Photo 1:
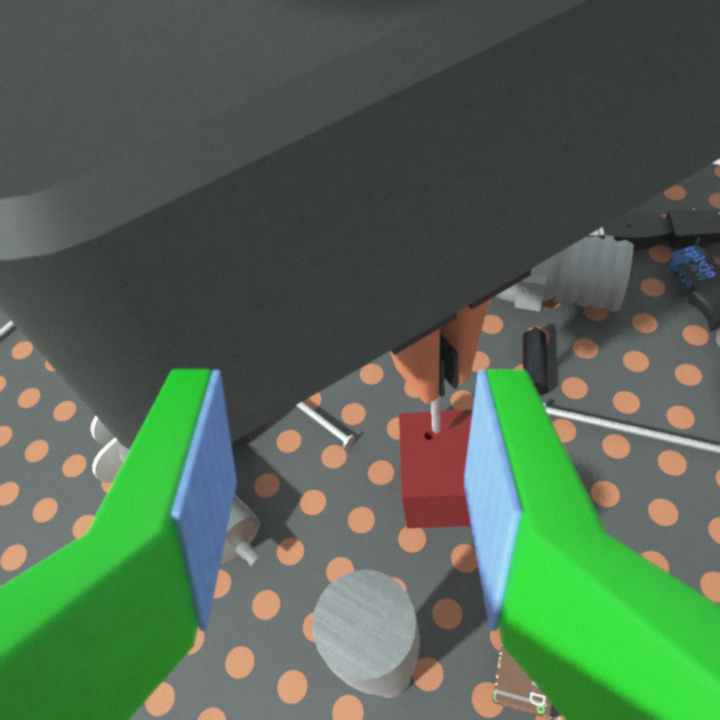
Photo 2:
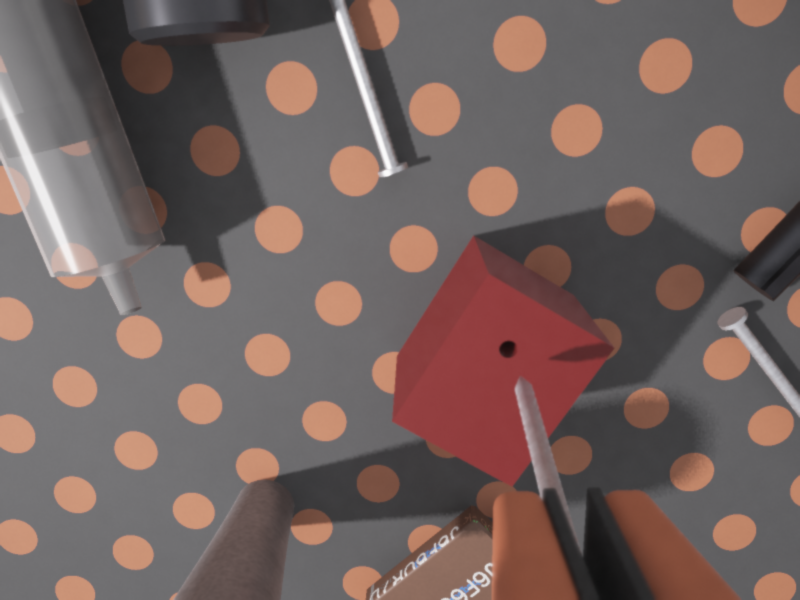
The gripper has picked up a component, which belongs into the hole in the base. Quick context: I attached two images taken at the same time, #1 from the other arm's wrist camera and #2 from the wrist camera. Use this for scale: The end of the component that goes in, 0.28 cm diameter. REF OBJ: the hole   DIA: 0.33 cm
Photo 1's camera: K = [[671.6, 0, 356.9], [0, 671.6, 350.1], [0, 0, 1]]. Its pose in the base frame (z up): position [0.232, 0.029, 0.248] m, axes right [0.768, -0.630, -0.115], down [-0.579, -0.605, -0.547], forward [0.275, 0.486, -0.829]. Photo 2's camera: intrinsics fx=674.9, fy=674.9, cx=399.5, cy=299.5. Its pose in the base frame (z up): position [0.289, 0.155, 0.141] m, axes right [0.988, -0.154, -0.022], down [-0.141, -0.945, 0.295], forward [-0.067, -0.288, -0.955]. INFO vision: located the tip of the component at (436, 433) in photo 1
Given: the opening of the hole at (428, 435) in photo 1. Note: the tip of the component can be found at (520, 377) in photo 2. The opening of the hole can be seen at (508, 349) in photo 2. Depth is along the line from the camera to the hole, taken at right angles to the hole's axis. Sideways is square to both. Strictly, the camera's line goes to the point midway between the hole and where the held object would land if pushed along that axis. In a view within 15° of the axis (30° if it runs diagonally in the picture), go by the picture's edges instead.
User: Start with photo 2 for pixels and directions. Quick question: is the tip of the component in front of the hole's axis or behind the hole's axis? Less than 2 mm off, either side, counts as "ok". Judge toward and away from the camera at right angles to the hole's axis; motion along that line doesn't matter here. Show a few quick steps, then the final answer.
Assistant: Photo 2: tip at (520, 377), hole at (508, 349)
Photo 1: tip at (436, 433), hole at (428, 435)
Let g be the gap along the axis, d the offset away from photo 2's camera, and s the offset to the right in photo 2
s ≈ 0.4 mm
In photo 2 it looks 5.0 mm out along the axis: 0.38 g + 0.92 d = 5.0
In photo 1 it looks 0.7 mm out along the axis: 0.44 g - 0.55 d + 0.71 s = 0.7
Solving: g = 5.1 mm, d = 3.3 mm
Answer: behind
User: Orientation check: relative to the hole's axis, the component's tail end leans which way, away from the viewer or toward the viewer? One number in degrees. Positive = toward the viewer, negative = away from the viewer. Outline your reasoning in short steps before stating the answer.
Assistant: If it were straight, the component would be seen about 25° from end-on
It's seen about 27° from end-on
Its tail end leans 27 - 25 = 2° away from the viewer, so its tip points toward the viewer
Answer: -2
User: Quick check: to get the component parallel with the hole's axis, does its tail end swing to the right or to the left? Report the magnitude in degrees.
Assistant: 2 deg right
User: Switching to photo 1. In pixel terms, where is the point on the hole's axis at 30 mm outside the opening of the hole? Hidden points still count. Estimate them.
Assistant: (426, 394)
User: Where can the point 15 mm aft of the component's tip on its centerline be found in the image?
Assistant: (436, 415)
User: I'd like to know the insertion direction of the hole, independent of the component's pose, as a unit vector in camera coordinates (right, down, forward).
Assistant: [0.11, 0.55, 0.83]
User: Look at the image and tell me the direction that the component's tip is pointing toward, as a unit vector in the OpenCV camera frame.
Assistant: [0.11, 0.50, 0.86]
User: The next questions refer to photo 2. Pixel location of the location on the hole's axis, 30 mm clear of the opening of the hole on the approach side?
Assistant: (538, 433)
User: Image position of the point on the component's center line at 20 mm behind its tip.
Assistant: (537, 441)
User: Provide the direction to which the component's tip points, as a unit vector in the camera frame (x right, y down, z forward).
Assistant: [0.05, -0.34, 0.94]
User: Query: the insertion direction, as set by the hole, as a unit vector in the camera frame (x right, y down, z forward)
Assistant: [0.02, -0.29, 0.96]
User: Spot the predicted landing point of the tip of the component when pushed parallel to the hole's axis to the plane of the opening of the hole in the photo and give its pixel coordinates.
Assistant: (516, 365)
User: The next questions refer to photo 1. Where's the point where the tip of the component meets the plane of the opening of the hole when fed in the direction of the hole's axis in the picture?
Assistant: (436, 440)
